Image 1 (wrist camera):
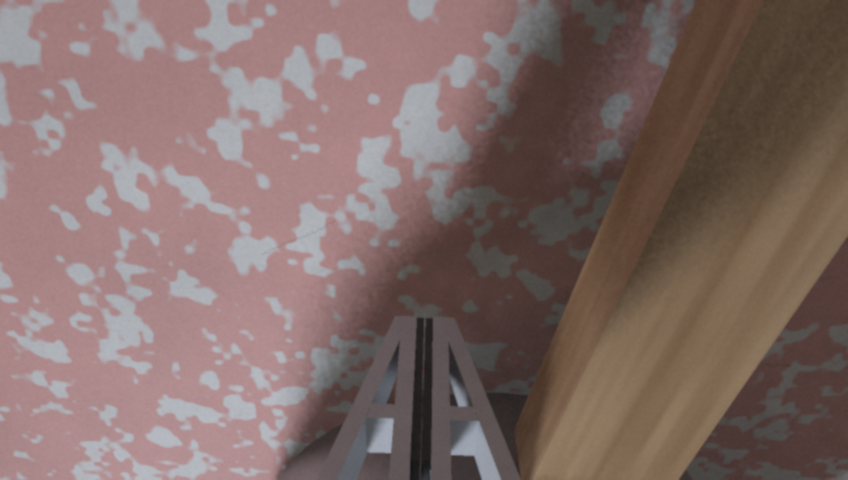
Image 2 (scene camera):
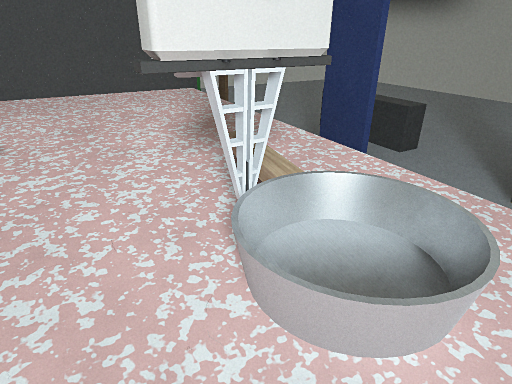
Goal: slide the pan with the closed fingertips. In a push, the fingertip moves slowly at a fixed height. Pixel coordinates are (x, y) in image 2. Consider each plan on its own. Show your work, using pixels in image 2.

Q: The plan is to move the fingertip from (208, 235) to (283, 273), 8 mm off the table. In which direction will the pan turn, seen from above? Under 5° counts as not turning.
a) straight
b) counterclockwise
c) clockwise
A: Center of mass: (335, 241)
Looking along the push, its line passes 39 mm right of the center of mass.
Pushing on the right turns it counterclockwise.
Answer: b

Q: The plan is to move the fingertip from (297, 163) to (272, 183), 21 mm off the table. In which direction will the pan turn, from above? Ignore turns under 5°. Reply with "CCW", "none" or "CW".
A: Center of mass: (335, 241)
Looking along the push, its line passes 60 mm right of the center of mass.
Pushing on the right turns it counterclockwise.
Answer: CCW

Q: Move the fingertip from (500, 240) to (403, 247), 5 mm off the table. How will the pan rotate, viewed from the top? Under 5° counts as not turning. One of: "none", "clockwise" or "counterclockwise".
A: Center of mass: (335, 241)
The line of the push goes through the center of mass.
That leaves almost no lever to turn it.
Answer: none
